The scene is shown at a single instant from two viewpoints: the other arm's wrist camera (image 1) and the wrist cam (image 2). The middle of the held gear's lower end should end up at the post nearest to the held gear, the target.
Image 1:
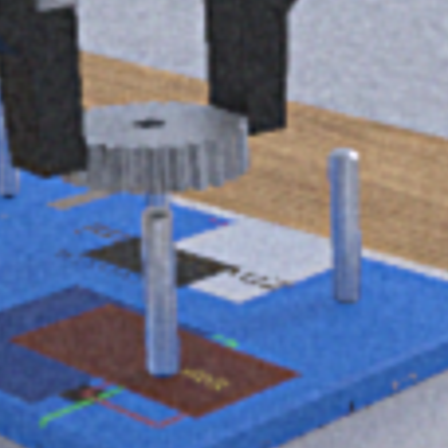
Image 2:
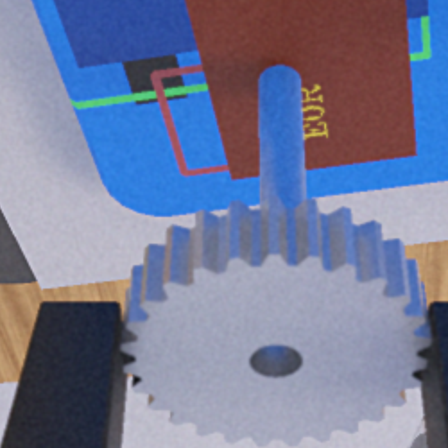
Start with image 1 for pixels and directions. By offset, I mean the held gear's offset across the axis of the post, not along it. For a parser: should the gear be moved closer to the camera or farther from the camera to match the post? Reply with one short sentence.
It should be moved farther from the camera.

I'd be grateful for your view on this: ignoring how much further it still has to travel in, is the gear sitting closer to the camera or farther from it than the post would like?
closer

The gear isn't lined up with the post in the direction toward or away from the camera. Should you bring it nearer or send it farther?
Farther
